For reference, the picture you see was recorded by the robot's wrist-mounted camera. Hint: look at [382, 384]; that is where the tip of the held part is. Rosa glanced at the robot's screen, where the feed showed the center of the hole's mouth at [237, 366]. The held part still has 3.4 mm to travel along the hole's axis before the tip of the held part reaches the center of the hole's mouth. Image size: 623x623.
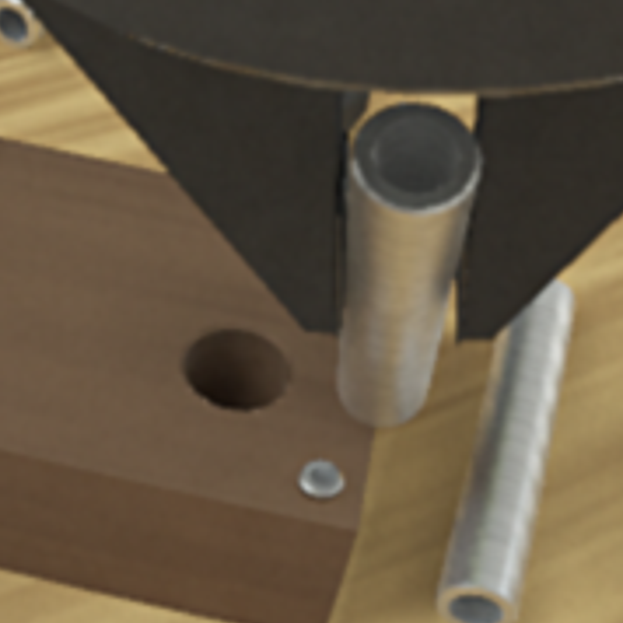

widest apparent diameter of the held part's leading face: 90 px
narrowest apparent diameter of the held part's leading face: 84 px
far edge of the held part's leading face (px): [390, 343]
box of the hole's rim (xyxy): [183, 326, 291, 408]
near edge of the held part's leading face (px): [374, 426]
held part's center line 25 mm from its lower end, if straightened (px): [425, 239]
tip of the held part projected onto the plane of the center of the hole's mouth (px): [377, 401]
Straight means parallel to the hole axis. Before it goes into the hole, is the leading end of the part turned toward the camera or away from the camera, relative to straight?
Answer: away
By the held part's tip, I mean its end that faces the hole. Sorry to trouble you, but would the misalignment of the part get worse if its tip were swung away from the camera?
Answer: Yes
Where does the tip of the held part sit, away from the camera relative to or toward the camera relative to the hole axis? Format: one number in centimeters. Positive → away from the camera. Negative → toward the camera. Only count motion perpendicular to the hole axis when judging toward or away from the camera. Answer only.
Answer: 0.0
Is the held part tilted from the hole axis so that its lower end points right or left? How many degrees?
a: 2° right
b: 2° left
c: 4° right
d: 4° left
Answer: c
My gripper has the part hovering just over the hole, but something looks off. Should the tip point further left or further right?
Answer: Further left.
